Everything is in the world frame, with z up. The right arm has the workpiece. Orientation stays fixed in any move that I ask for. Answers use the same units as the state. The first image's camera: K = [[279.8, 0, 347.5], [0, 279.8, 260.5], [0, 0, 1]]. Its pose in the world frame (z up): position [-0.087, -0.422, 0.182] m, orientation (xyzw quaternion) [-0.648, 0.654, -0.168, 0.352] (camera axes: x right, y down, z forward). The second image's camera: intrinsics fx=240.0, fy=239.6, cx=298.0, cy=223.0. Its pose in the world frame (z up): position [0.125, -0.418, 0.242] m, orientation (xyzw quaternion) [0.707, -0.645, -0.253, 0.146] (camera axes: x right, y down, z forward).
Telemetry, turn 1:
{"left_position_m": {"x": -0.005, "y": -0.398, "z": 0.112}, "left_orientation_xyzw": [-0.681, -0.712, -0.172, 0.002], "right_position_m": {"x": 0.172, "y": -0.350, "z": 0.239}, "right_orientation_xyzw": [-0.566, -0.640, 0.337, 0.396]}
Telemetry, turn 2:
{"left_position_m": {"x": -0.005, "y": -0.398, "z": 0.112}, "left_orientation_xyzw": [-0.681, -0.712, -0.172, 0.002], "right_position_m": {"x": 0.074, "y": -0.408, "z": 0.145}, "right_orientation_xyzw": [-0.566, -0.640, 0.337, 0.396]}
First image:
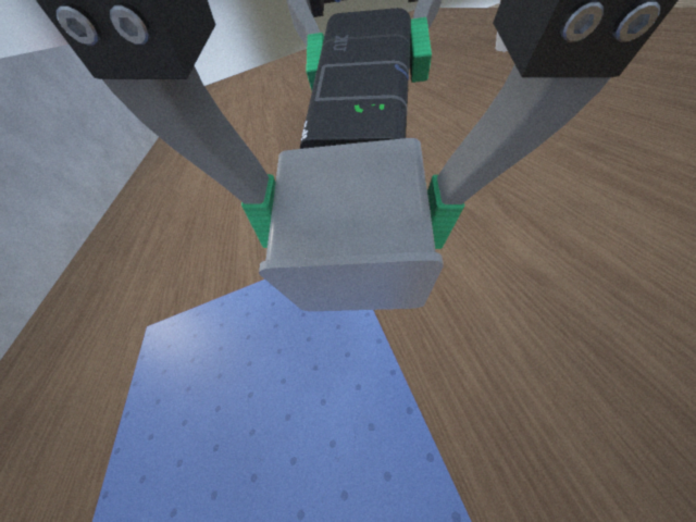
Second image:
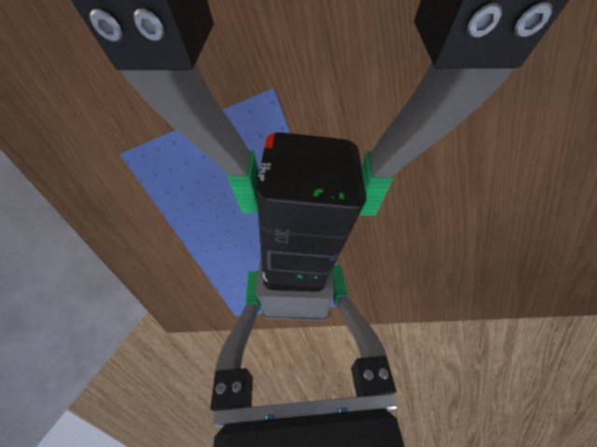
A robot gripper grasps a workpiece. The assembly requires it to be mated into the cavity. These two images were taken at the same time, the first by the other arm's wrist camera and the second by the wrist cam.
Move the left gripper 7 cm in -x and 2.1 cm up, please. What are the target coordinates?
{"x": -0.075, "y": -0.398, "z": 0.133}
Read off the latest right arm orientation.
[-0.566, -0.640, 0.337, 0.396]
